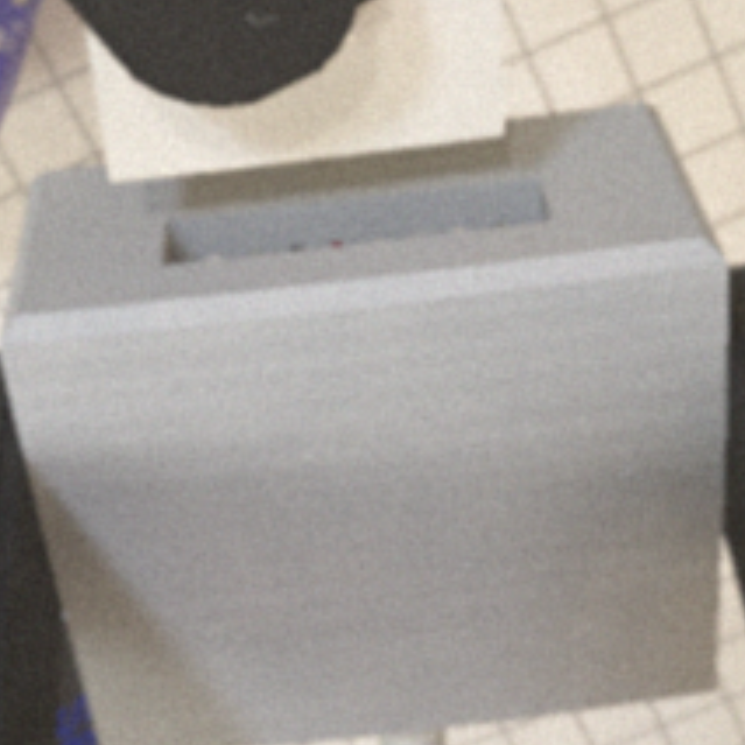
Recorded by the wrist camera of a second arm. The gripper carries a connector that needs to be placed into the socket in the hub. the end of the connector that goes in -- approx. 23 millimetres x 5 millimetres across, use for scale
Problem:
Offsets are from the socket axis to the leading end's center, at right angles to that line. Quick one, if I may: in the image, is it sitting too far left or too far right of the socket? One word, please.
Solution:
left
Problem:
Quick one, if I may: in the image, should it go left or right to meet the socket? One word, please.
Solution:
right
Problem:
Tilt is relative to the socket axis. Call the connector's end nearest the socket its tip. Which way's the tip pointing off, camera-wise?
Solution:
Away from the camera.
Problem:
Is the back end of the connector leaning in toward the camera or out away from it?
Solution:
toward
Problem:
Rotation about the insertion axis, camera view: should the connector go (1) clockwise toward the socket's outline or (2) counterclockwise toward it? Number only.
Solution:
1
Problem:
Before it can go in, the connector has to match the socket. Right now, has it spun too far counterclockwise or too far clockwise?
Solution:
counterclockwise
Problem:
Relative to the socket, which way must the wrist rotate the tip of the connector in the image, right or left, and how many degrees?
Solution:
Right, 1.9 degrees
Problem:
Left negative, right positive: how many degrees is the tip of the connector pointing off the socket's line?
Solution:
-1.9°
